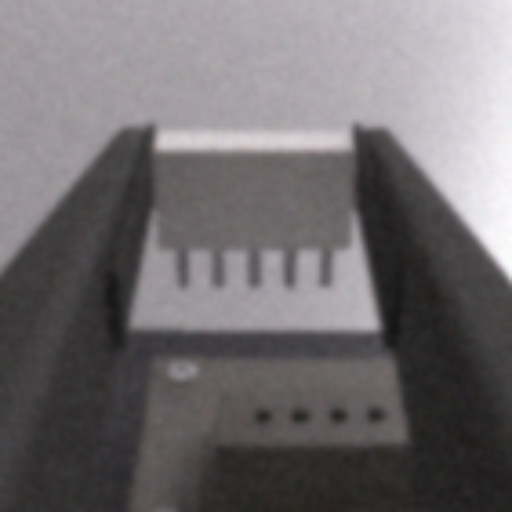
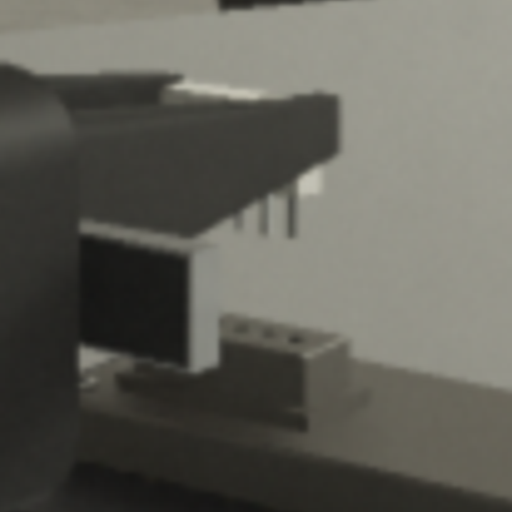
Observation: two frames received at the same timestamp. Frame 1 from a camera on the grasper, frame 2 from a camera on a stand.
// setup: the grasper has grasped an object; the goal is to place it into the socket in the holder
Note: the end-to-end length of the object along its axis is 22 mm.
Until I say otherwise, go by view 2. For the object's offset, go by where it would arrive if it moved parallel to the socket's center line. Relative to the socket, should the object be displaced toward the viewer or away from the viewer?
Toward the viewer
